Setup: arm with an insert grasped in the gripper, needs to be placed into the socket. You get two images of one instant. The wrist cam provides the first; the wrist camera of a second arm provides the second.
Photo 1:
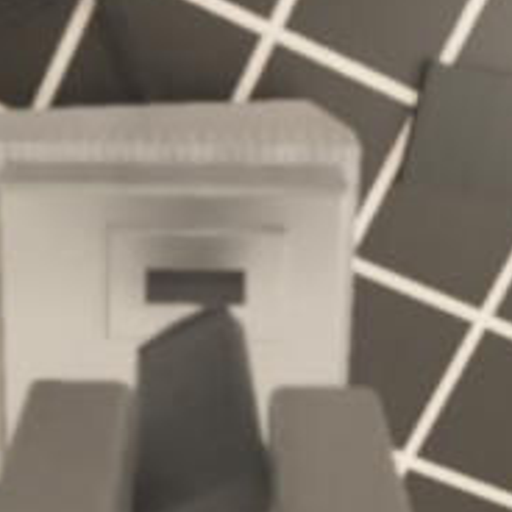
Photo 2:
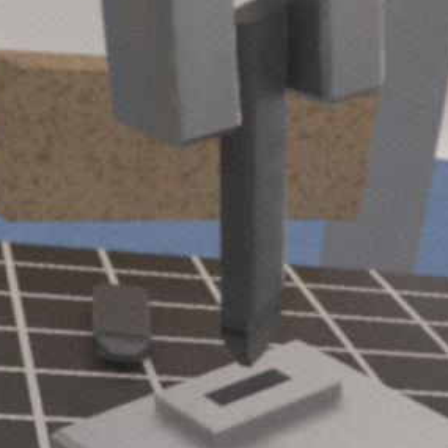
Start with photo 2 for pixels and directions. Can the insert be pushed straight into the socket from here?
No. Swing the insert's rear end 2 degrees left, pivoting on its tip. Turn it 29 degrees clockwise, as seen from its rear end. Shift the insert 1.0 mm left and 3.0 mm farther from the camera. Then slide it straight in.
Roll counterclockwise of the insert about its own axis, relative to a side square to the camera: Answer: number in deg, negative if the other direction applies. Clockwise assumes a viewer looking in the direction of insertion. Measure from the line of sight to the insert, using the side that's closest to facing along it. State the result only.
-24
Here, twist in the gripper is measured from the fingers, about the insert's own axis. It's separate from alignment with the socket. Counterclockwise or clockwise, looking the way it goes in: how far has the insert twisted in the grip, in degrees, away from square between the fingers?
counterclockwise, 29 degrees
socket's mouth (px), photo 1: [195, 287]
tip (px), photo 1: [188, 321]
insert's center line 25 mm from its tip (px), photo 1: [192, 392]
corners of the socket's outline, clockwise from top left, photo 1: [144, 268], [246, 270], [245, 306], [144, 304]
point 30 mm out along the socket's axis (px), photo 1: [194, 361]
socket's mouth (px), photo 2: [248, 386]
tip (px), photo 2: [252, 359]
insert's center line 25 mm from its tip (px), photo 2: [252, 220]
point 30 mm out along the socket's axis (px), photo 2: [240, 224]
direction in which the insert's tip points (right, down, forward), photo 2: [0.00, 0.89, 0.46]
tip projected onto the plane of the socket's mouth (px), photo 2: [254, 394]
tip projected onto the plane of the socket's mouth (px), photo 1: [188, 306]
